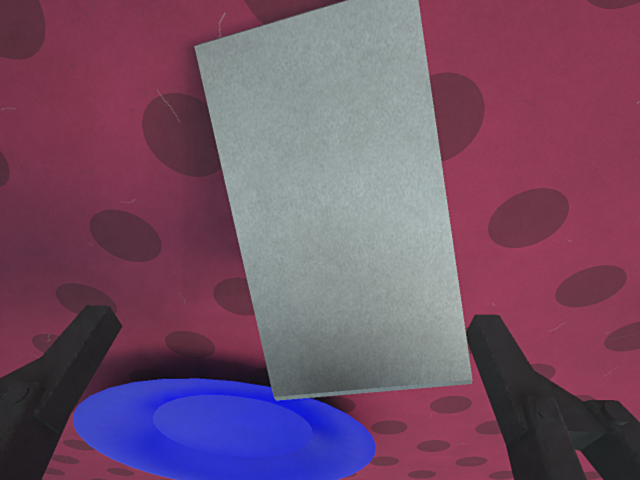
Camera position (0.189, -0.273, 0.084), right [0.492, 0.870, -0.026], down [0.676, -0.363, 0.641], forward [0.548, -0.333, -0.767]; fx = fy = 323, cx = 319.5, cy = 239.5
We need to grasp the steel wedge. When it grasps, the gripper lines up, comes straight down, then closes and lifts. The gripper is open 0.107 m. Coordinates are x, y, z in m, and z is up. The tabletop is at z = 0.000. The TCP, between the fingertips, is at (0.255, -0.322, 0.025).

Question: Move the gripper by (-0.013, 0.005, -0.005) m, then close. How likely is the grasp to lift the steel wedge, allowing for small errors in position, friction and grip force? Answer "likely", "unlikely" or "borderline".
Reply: likely

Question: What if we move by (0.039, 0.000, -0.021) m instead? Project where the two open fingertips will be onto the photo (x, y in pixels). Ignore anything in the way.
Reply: (218, 325) and (474, 331)
